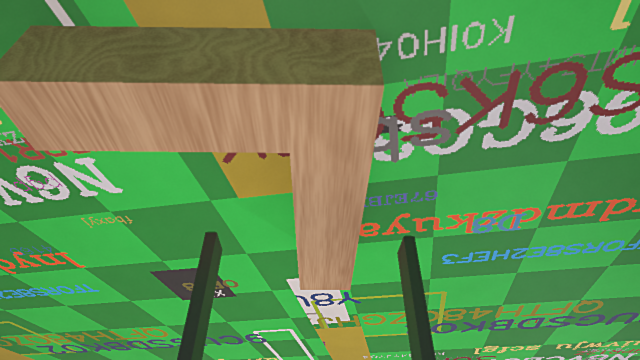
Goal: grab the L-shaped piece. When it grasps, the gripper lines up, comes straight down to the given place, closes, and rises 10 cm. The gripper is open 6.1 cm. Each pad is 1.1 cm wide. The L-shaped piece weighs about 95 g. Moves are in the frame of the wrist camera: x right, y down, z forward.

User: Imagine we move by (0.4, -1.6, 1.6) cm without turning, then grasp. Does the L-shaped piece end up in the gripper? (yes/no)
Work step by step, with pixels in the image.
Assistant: Open fingertips: (241, 189) and (401, 192)
Their height above the table: 2.3 cm
Way in: clear.
The fingers overlap it by 0.5 cm from their tips.
Width at the pads: 2.6 cm
Once gripped, the pads press on it head-on.
Weight: about 95 g
Center of mass: (275, 160), 2.1 cm horizontally from the middle of where it's gripped
The pads can hold that.
Answer: yes
